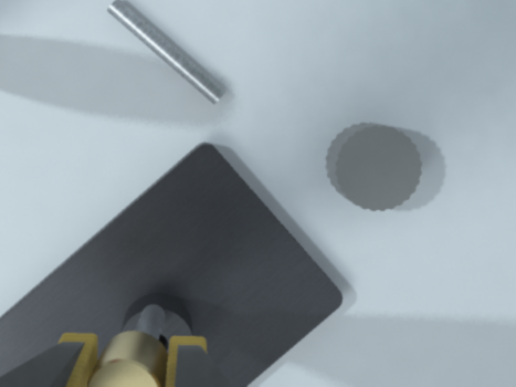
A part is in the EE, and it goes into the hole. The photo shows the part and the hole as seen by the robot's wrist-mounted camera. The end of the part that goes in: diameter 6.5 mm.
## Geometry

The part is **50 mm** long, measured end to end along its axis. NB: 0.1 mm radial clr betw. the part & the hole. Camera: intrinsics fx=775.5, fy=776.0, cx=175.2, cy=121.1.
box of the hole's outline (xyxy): [144, 333, 168, 357]
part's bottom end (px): (153, 315)
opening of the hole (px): (156, 345)
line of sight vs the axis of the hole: 19 degrees
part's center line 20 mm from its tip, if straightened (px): (151, 340)

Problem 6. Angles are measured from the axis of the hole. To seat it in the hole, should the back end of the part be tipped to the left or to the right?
right

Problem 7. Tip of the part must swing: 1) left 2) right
1
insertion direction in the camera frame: [0.00, -0.05, 1.00]
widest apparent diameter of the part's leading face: 24 px
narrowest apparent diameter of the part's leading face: 22 px

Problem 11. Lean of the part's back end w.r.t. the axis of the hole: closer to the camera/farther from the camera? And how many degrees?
3 degrees farther
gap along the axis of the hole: 0.5 mm
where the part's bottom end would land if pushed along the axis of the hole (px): (153, 315)
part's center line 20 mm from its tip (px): (143, 343)

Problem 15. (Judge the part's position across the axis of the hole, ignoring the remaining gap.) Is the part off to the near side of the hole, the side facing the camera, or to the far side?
near

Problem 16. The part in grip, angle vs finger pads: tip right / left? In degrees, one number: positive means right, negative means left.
4
